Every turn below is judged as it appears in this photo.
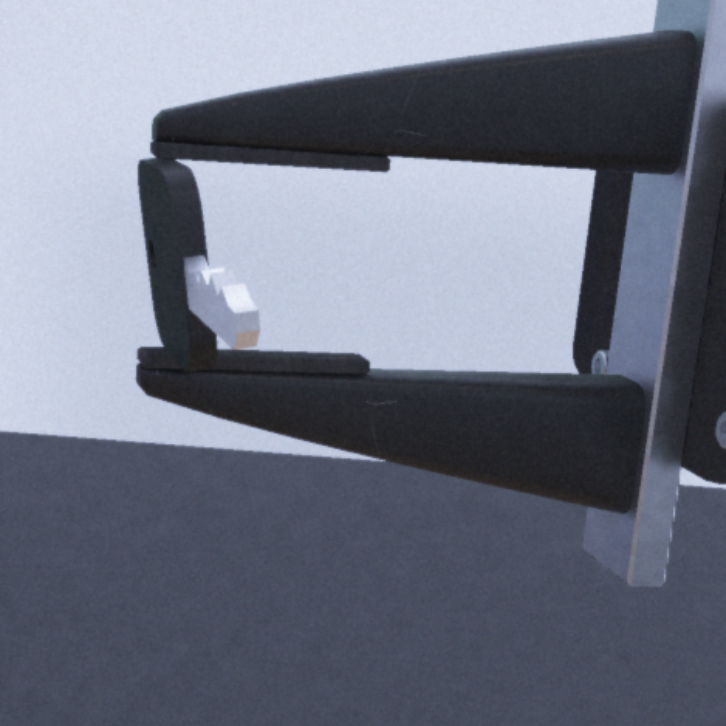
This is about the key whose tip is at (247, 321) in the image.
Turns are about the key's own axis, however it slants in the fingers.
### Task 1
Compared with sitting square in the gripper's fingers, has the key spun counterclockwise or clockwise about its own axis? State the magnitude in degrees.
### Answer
10.8 deg counterclockwise

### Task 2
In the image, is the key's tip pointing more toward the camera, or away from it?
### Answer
Toward

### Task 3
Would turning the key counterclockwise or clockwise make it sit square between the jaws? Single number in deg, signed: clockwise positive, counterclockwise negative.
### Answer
10.8
